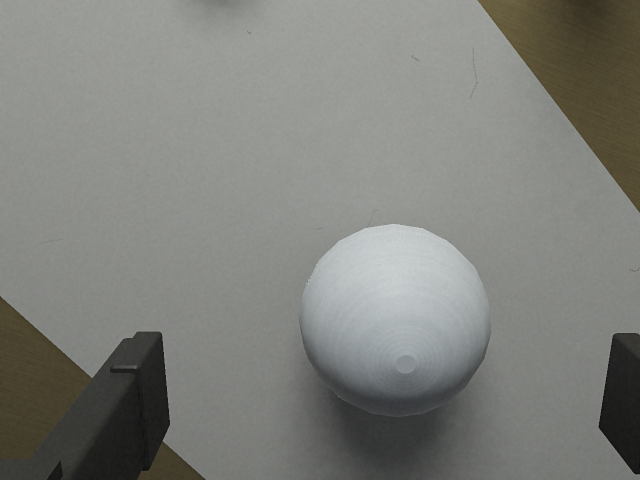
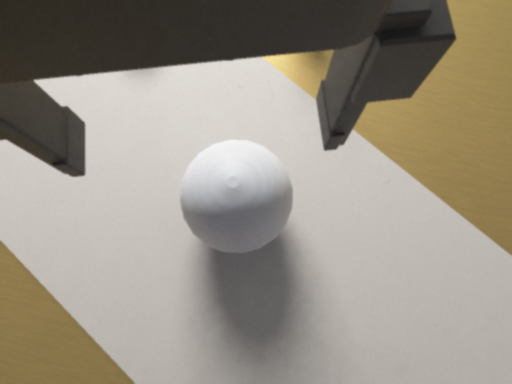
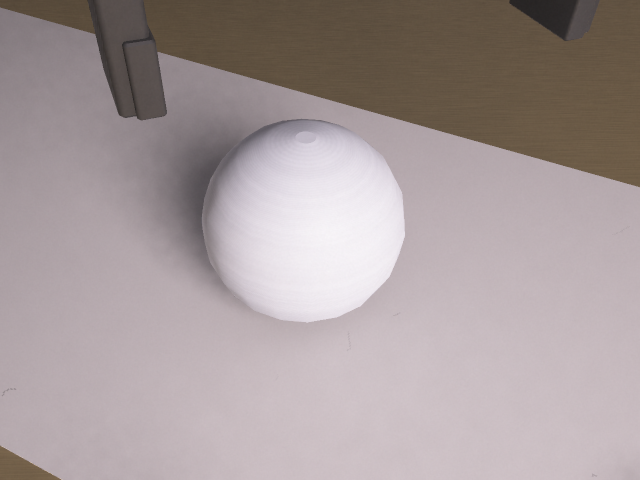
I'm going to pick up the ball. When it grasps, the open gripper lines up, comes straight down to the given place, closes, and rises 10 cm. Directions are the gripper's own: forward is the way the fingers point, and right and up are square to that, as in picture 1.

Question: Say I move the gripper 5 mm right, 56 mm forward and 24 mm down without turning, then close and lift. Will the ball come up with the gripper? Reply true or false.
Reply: true
